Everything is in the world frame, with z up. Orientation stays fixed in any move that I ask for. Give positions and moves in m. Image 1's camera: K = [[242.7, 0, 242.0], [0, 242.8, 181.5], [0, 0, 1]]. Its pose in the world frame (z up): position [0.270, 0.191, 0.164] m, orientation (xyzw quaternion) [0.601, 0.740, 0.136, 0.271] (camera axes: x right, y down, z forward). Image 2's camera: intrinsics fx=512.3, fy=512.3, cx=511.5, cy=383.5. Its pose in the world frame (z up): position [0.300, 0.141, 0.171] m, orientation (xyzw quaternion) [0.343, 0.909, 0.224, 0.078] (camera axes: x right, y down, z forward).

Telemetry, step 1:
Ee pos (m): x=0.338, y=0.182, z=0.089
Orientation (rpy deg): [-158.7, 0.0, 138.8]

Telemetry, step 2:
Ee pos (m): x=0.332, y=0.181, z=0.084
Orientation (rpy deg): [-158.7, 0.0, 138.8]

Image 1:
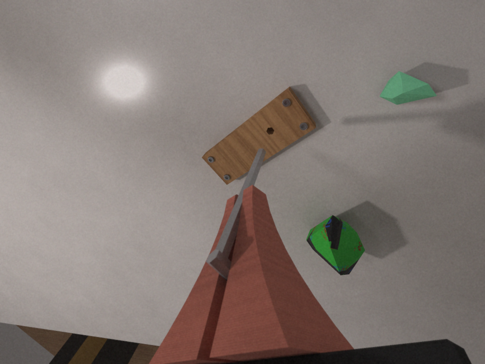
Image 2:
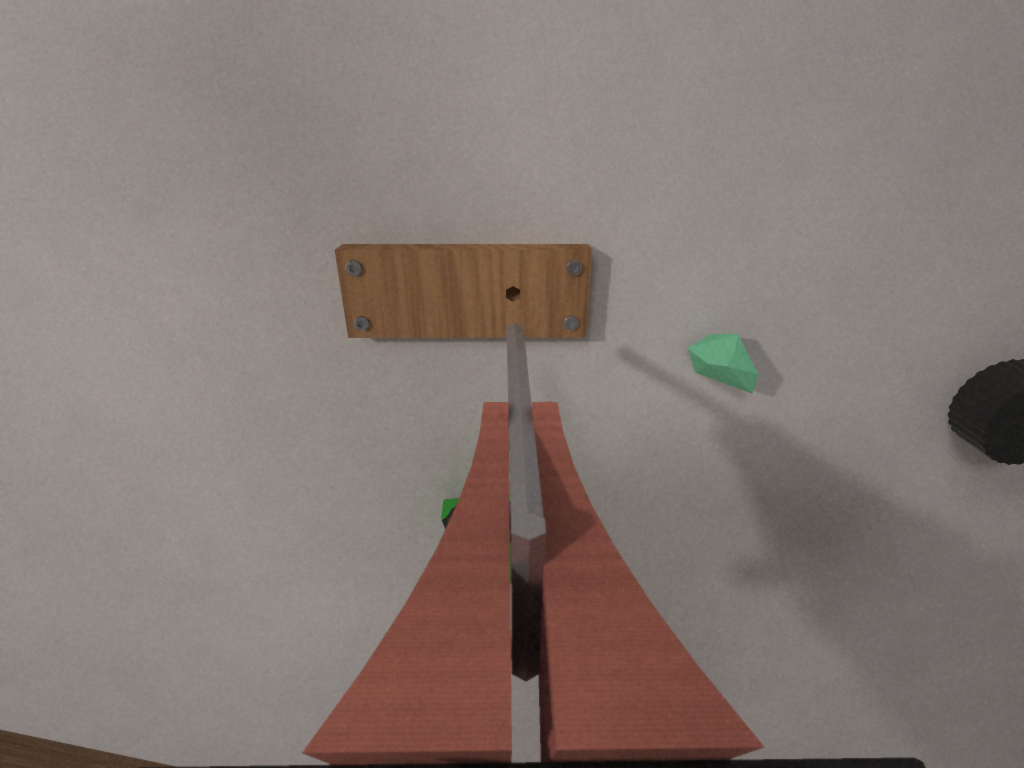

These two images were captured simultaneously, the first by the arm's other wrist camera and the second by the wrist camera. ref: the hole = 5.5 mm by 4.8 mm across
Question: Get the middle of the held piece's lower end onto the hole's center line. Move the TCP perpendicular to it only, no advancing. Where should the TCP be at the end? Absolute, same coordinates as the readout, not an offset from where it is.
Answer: x=0.332, y=0.181, z=0.084
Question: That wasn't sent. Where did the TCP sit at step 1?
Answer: x=0.338, y=0.182, z=0.089
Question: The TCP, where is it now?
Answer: x=0.332, y=0.181, z=0.084
